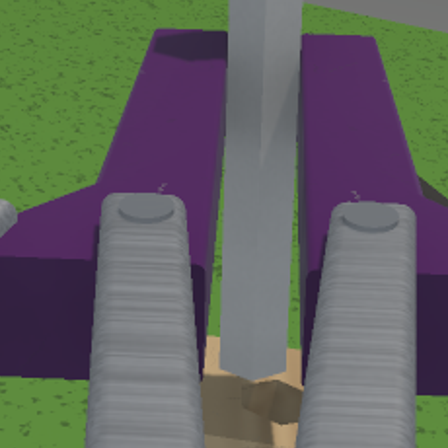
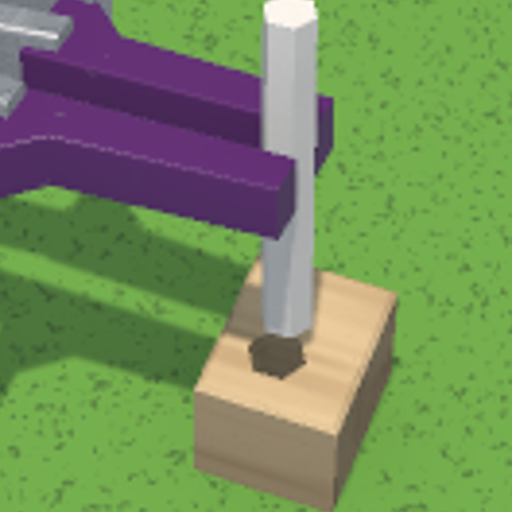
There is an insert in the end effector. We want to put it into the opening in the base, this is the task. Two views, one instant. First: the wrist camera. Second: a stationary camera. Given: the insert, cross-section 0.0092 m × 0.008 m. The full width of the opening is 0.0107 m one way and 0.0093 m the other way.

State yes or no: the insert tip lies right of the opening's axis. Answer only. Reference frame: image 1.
No

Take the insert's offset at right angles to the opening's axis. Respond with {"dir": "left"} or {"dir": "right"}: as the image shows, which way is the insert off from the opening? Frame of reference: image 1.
{"dir": "left"}

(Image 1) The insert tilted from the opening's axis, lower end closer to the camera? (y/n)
No

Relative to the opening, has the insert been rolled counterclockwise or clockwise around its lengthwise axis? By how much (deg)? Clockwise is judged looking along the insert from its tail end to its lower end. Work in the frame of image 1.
Clockwise, 2°

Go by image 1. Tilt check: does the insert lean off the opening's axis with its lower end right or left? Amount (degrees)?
Right, 8°

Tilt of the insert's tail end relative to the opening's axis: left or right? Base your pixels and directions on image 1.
Left
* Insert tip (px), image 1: (252, 359)
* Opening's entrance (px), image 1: (279, 401)
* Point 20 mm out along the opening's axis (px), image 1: (309, 253)
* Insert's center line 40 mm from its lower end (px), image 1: (264, 50)
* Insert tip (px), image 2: (286, 319)
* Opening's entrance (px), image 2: (276, 354)
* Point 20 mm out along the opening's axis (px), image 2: (279, 284)
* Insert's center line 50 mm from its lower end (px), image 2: (289, 95)
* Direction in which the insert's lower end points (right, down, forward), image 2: [0.02, 0.77, 0.63]
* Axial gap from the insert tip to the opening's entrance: 5.0 mm
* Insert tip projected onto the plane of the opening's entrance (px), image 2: (286, 337)
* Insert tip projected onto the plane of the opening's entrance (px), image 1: (245, 395)

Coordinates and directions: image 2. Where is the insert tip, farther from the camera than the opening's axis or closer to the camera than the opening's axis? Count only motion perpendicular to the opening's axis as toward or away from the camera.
Farther
